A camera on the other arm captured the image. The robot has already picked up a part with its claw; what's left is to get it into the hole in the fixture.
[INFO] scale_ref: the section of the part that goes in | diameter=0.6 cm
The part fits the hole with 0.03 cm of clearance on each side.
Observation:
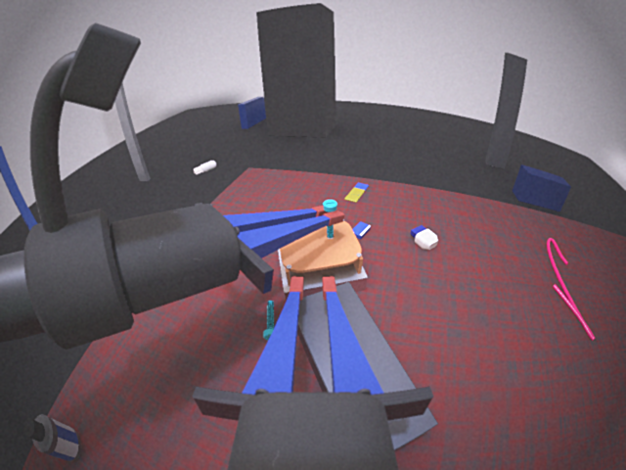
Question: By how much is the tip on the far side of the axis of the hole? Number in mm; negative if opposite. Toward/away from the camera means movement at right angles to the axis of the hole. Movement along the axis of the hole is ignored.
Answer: 0
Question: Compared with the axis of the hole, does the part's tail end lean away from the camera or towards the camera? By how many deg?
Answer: 0°
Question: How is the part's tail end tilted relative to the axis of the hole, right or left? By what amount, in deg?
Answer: 0°
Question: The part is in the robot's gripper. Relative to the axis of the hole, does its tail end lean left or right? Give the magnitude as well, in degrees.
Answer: 0°
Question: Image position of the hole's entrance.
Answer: (330,236)
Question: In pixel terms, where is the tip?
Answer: (330,236)
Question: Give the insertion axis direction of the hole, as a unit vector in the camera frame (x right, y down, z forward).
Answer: [0.04, 0.77, 0.64]
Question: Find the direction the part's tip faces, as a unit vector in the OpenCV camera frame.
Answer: [0.04, 0.77, 0.64]
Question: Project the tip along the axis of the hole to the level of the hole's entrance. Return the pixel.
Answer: (330,236)
